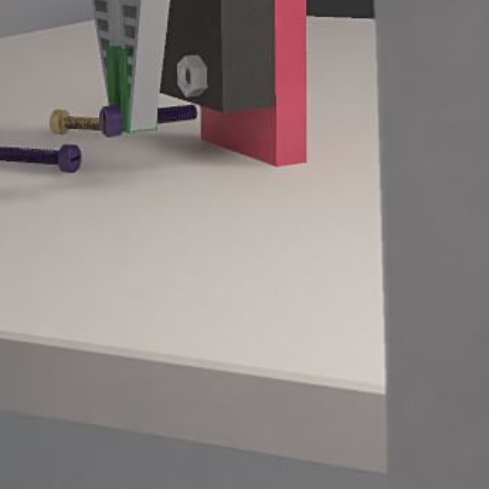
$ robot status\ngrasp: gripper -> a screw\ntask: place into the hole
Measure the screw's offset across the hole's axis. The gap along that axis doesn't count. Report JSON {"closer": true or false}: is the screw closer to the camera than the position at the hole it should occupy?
{"closer": true}

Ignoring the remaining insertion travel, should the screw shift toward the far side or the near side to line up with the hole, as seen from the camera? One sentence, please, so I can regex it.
It should shift toward the far side.

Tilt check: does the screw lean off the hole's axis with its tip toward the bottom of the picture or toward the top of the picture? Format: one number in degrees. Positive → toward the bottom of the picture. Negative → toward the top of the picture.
0

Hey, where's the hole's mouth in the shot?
(185, 76)

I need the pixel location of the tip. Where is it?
(194, 111)

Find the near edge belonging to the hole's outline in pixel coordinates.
(189, 76)

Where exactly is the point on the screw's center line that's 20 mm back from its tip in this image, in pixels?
(157, 116)

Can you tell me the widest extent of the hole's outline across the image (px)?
16 px

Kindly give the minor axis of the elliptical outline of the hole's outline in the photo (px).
7 px

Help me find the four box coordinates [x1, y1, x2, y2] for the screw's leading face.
[190, 104, 197, 119]

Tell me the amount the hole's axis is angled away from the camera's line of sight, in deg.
64°

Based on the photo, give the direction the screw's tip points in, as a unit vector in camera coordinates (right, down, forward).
[0.83, -0.12, 0.55]

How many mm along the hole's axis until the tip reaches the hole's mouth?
17.2 mm

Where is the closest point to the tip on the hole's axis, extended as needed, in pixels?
(156, 79)

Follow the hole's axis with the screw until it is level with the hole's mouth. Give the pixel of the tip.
(224, 108)

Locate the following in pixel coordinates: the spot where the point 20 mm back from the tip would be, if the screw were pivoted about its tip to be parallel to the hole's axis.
(157, 116)
